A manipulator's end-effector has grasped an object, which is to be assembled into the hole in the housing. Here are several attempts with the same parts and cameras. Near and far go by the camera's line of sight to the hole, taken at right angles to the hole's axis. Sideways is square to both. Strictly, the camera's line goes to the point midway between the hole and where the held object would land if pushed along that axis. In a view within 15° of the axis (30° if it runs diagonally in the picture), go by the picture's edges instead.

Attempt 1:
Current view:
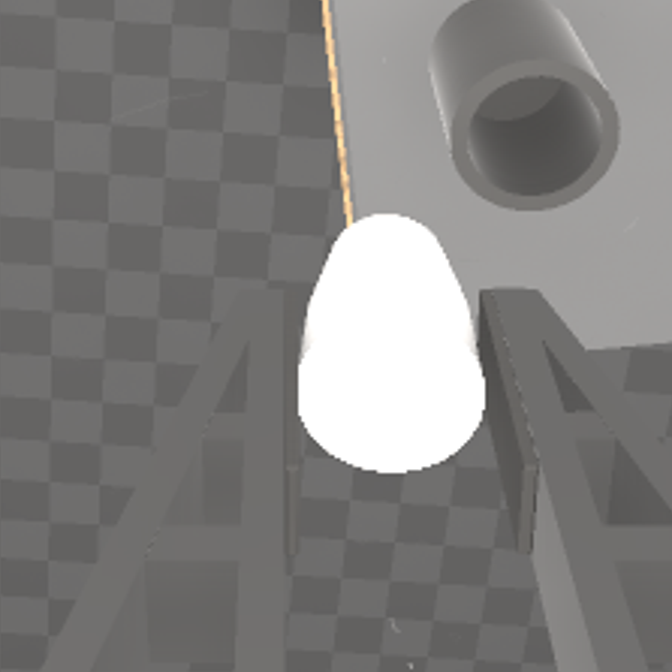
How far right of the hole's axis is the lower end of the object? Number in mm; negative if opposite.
-21.9
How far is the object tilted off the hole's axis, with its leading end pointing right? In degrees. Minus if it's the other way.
3
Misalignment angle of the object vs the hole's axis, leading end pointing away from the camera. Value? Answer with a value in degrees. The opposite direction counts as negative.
2

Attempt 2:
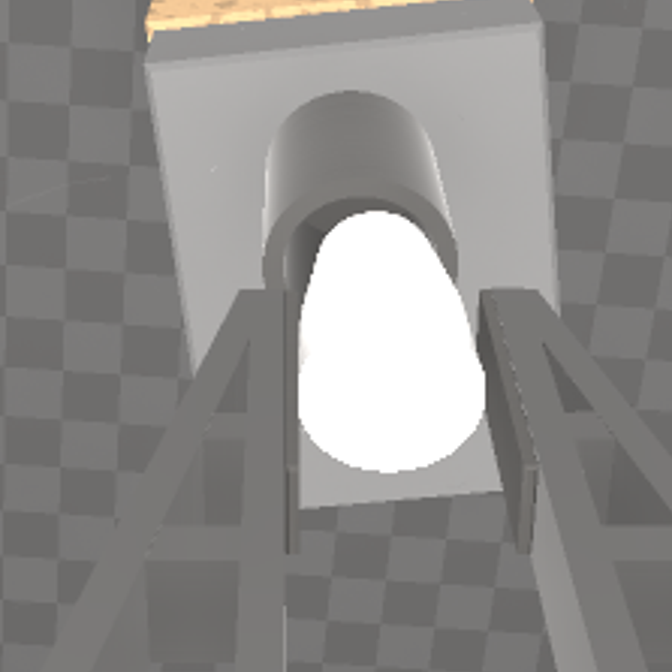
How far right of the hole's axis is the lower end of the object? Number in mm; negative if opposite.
1.8
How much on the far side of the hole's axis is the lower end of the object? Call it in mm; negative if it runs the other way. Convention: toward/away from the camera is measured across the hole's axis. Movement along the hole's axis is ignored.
-2.2
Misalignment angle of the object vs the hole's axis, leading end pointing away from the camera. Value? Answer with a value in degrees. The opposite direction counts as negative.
-3

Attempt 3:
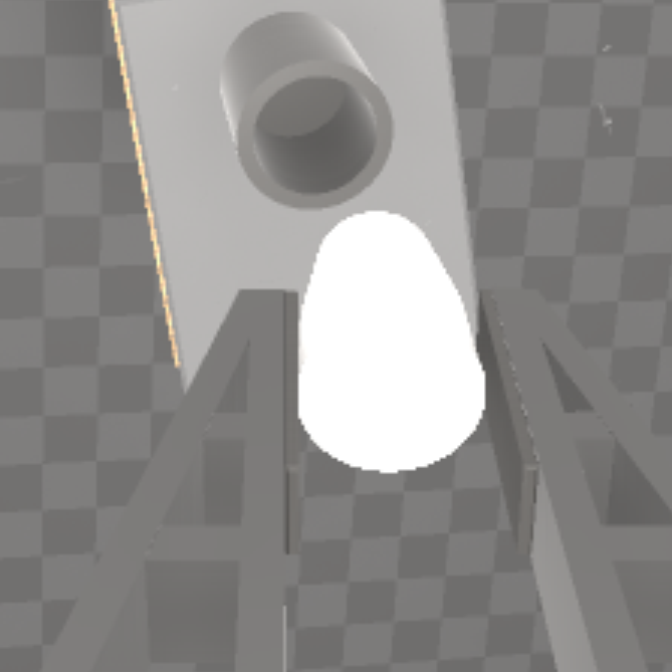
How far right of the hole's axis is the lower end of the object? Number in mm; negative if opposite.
0.2
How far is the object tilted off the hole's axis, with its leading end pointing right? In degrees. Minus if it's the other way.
10
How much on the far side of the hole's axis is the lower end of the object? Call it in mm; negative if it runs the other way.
0.0
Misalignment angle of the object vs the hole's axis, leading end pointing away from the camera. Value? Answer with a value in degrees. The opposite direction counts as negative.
-2

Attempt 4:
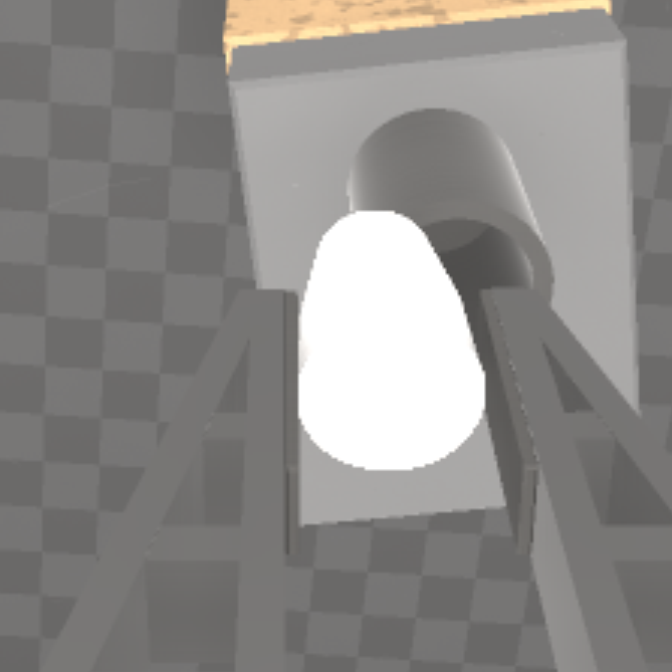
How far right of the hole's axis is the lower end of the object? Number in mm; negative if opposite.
-8.9
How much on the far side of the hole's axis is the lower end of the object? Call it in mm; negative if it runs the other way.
-7.5
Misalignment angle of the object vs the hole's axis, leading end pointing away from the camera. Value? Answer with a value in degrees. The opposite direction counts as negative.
-3
